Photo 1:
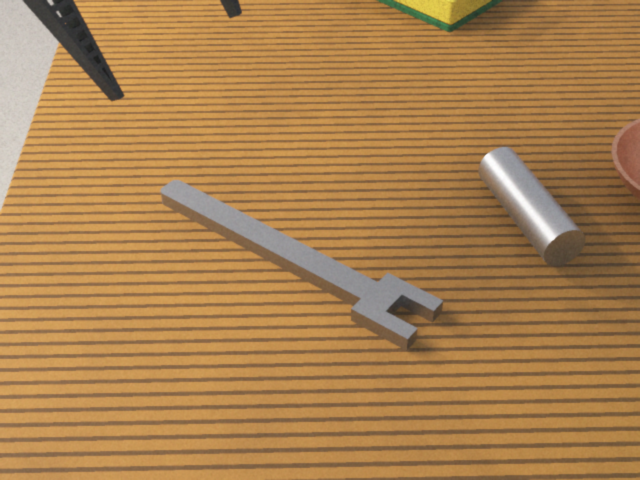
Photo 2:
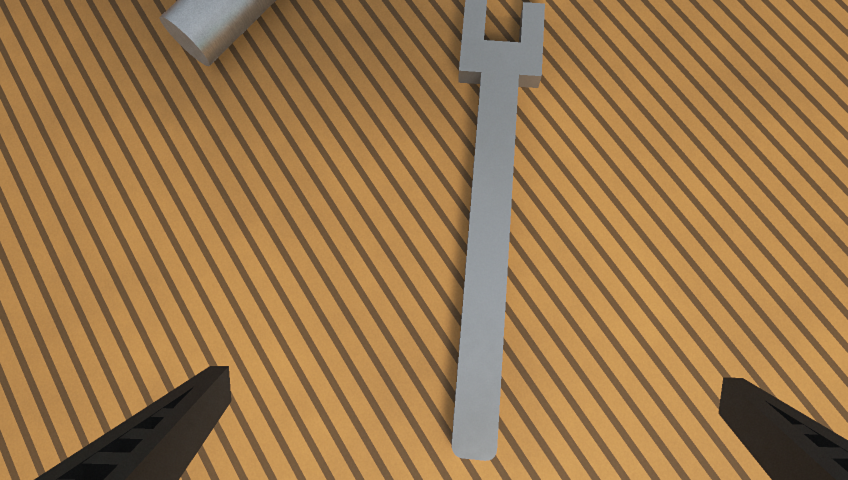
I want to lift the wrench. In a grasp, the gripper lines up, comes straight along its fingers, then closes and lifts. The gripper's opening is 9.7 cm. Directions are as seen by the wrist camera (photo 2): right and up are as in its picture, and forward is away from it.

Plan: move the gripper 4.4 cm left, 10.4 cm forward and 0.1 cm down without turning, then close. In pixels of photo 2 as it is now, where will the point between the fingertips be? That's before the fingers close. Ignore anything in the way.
(332, 322)

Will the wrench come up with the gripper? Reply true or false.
false

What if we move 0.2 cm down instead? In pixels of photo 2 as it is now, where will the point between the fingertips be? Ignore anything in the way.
(471, 397)

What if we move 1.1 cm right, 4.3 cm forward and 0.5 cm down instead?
(499, 367)

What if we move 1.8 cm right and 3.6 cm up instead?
(561, 209)

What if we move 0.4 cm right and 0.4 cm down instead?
(491, 409)

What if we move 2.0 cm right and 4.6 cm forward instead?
(531, 347)

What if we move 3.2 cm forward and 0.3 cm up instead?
(461, 343)

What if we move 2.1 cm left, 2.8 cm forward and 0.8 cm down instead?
(378, 393)
